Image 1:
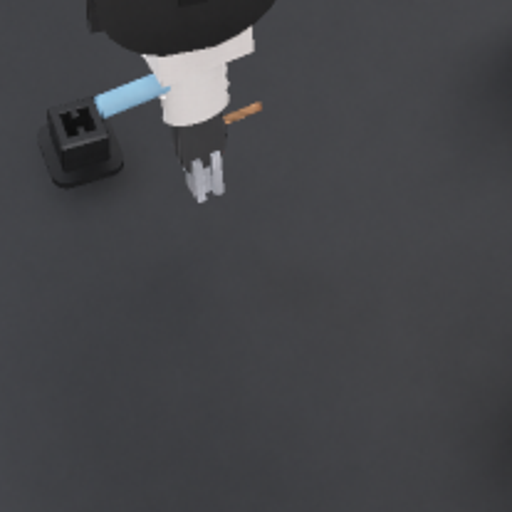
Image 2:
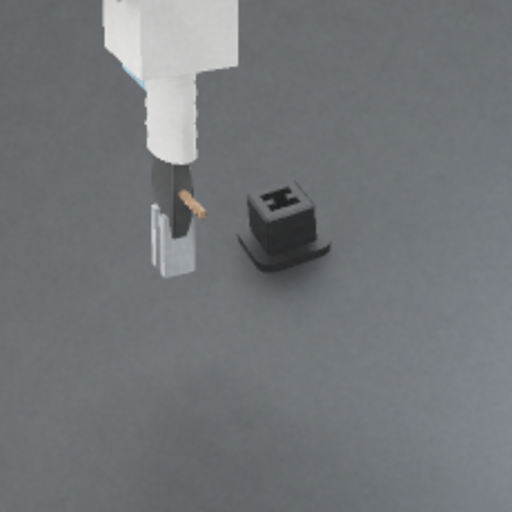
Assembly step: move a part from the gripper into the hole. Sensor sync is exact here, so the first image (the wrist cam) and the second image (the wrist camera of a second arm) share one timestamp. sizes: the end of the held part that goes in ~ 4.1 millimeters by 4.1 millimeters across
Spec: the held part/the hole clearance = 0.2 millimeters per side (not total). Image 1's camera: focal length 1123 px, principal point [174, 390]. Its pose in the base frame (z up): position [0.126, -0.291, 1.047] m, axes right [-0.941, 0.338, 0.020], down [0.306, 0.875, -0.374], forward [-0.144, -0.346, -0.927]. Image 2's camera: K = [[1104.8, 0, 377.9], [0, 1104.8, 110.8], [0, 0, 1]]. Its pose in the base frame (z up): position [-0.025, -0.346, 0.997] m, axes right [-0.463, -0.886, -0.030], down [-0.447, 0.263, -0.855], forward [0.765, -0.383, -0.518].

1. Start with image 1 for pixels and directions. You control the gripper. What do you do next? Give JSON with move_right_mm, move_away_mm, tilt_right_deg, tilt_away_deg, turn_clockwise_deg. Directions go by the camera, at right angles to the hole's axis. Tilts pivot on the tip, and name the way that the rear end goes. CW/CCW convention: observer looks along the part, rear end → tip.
{"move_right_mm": -19.0, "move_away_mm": 15.2, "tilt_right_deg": 7, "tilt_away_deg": -6, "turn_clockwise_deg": 4}
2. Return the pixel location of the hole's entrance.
[77, 121]
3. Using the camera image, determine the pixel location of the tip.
[205, 188]
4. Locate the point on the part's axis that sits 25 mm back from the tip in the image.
[191, 64]
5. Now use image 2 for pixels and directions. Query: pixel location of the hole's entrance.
[280, 198]
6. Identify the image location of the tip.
[173, 267]
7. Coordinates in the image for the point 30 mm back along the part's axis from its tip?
[170, 51]
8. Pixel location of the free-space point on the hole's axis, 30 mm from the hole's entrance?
[263, 16]
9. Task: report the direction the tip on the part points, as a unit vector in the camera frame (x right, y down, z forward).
[-0.06, 0.91, 0.40]
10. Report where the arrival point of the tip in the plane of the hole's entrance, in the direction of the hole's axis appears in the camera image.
[177, 294]
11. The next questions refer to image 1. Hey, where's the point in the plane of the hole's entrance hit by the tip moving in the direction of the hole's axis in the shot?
[203, 205]
